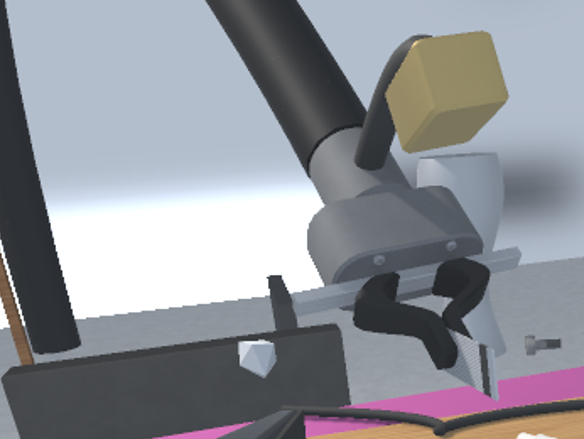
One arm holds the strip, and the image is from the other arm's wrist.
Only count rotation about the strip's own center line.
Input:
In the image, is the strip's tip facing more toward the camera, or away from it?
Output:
toward
